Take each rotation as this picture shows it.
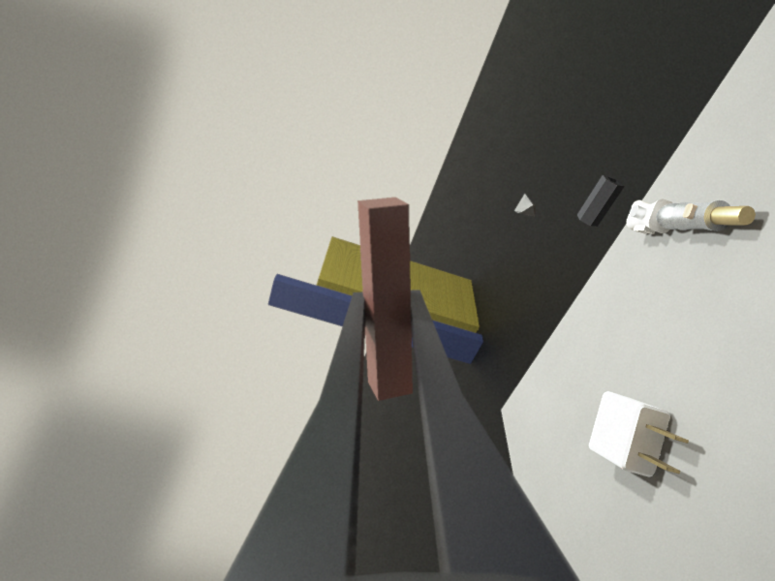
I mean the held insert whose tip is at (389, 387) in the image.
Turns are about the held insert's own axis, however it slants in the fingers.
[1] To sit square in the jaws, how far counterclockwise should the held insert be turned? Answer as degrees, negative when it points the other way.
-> -17.0
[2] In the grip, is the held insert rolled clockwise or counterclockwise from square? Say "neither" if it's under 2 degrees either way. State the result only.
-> Counterclockwise
